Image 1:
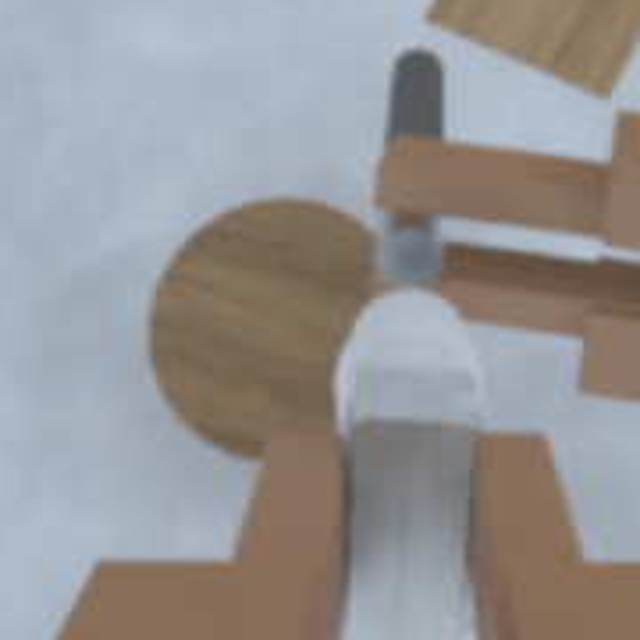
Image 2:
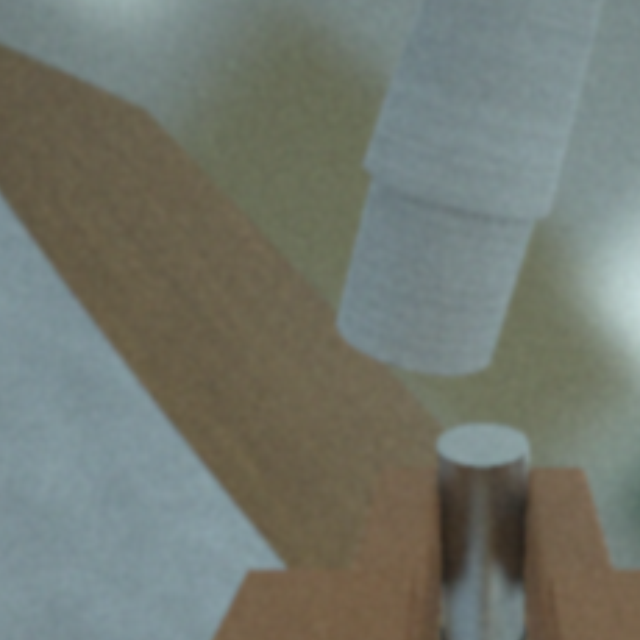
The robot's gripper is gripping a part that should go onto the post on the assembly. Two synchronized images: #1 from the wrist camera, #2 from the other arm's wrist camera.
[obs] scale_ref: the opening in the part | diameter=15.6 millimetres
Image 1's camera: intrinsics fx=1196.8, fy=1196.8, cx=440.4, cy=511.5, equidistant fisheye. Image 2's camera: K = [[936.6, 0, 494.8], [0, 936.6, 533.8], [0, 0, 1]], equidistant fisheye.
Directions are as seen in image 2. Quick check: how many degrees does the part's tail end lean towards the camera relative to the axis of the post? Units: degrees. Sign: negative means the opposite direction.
1

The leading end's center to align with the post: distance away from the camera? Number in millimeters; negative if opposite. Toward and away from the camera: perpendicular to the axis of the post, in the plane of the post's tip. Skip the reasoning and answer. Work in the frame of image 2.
1

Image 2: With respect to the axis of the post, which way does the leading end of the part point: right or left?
left

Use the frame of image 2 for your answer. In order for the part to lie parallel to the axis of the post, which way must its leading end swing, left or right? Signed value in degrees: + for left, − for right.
-16
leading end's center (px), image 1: [409, 345]
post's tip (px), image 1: [408, 260]
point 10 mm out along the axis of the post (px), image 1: [407, 282]
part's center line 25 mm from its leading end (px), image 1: [409, 381]
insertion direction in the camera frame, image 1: [0.00, -0.63, 0.78]
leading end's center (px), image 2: [413, 339]
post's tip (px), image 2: [482, 443]
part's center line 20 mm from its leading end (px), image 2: [448, 214]
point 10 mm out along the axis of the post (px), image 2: [482, 386]
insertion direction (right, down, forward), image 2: [-0.01, 0.84, 0.54]
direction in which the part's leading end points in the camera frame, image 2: [-0.28, 0.81, 0.52]
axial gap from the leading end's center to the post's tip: 18 mm
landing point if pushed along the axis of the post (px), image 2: [417, 447]
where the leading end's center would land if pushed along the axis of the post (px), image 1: [411, 302]

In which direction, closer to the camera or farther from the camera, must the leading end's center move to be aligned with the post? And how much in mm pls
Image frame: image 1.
10 mm closer

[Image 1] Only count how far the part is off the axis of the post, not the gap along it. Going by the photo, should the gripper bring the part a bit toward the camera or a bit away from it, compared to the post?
A bit toward the camera, 10 mm.
